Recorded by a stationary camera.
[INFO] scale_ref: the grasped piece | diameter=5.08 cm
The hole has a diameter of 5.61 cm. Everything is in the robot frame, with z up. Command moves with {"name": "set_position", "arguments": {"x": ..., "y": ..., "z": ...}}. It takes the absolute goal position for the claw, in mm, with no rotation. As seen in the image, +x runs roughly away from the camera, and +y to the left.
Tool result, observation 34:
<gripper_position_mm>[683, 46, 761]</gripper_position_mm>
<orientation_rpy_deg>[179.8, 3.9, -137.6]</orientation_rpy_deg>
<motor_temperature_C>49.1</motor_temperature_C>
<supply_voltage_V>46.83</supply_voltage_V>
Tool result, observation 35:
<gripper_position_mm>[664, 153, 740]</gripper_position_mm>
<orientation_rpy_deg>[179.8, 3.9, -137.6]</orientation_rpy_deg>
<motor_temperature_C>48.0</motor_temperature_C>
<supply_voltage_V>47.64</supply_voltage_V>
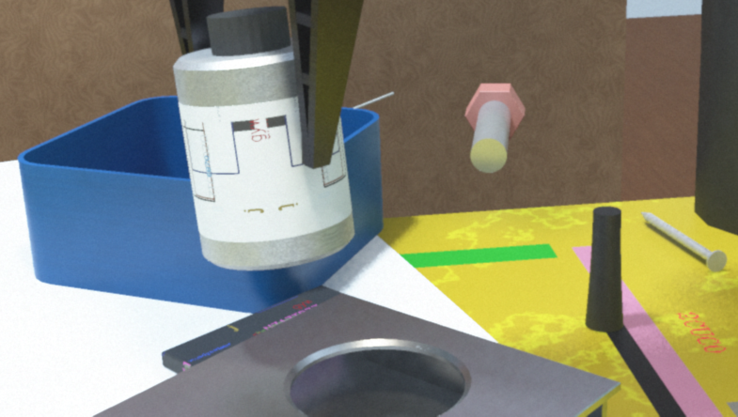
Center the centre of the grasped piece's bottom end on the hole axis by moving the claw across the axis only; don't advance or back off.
{"name": "set_position", "arguments": {"x": 635, "y": 121, "z": 740}}

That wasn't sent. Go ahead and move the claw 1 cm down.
{"name": "set_position", "arguments": {"x": 664, "y": 153, "z": 730}}
